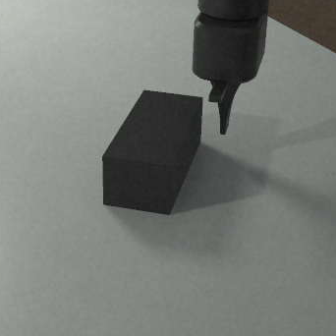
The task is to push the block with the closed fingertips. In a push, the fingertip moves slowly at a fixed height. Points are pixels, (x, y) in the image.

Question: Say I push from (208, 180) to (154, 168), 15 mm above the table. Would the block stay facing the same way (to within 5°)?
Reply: No.
